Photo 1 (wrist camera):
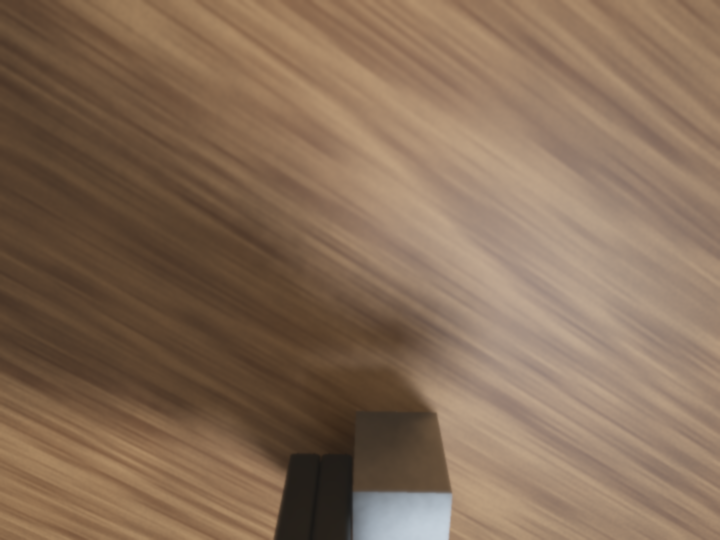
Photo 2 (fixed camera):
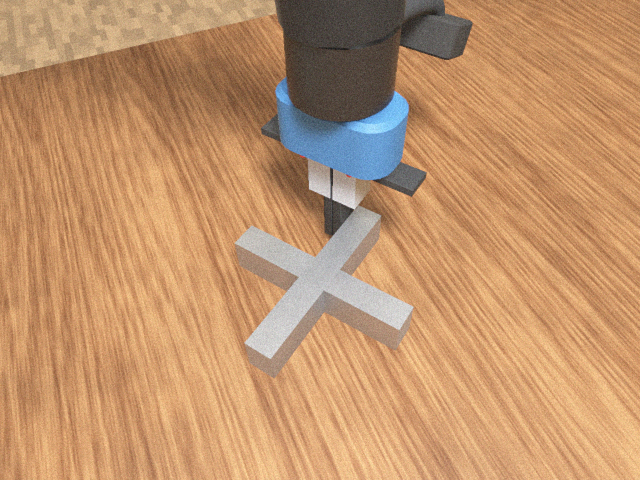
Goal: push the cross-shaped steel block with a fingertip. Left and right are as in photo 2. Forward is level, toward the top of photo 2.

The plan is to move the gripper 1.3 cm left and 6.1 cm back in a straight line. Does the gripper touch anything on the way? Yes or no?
Yes
